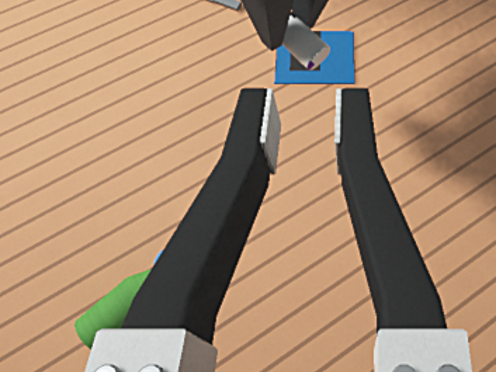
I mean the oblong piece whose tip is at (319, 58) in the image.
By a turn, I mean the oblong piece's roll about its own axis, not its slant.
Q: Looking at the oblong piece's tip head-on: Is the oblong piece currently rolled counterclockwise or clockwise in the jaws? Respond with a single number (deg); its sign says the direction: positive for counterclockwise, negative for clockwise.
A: 27
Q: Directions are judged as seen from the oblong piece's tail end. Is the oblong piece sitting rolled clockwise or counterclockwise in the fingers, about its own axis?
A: clockwise
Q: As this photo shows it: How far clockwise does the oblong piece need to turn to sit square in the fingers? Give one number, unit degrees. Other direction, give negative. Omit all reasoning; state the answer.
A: 27
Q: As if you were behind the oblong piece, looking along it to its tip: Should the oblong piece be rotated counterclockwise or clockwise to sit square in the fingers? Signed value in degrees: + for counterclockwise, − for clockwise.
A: 27
